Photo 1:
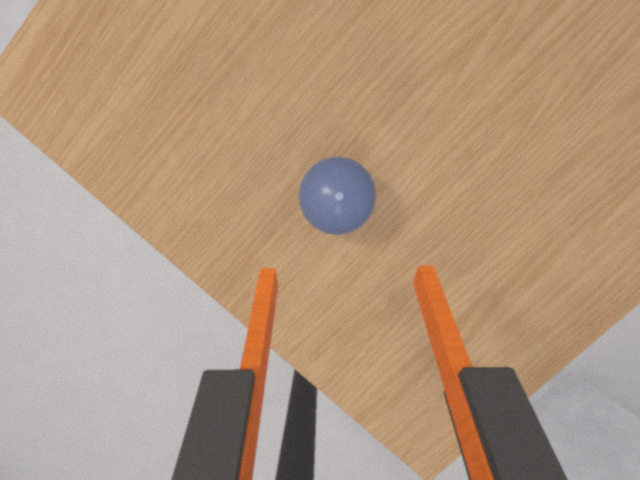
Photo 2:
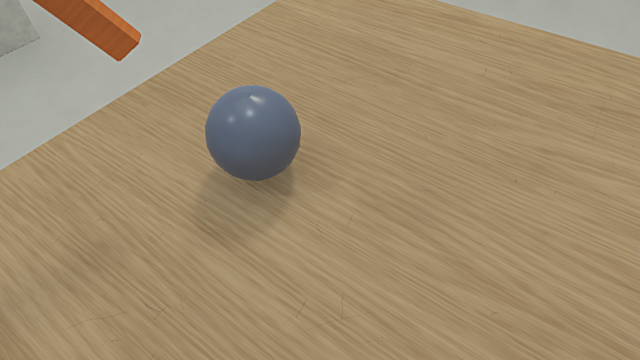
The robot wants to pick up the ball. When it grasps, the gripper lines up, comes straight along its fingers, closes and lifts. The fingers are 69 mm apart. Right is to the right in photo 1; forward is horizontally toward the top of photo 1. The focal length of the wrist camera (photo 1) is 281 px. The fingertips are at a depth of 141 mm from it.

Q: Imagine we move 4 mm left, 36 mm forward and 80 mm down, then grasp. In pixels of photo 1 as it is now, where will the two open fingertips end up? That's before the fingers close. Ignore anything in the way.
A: (288, 201) and (378, 199)

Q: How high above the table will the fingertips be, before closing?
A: 38 mm

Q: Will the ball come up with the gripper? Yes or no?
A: Yes

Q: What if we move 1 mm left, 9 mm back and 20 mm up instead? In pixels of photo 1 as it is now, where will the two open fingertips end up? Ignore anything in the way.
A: (266, 307) and (425, 305)

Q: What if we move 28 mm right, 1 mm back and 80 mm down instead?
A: (330, 249) and (418, 247)
